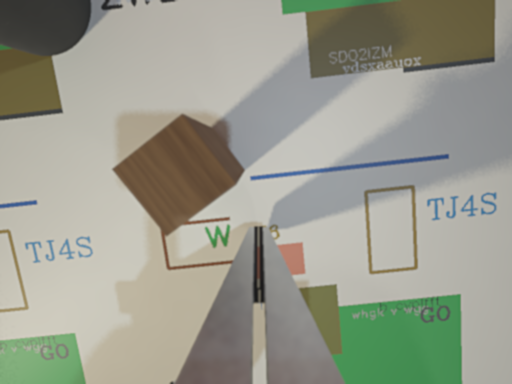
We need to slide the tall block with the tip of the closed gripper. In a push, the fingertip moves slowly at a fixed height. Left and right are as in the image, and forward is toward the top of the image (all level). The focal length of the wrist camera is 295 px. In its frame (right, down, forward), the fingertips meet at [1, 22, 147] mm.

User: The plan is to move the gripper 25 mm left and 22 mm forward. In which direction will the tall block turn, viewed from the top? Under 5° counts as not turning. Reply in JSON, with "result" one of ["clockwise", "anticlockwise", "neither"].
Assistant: {"result": "clockwise"}

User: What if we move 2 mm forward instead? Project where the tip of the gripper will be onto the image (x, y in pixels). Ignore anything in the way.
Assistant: [258, 231]

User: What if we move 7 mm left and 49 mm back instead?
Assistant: [244, 326]

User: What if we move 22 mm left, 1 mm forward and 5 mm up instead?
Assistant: [213, 235]

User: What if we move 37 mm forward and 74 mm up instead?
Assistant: [259, 175]
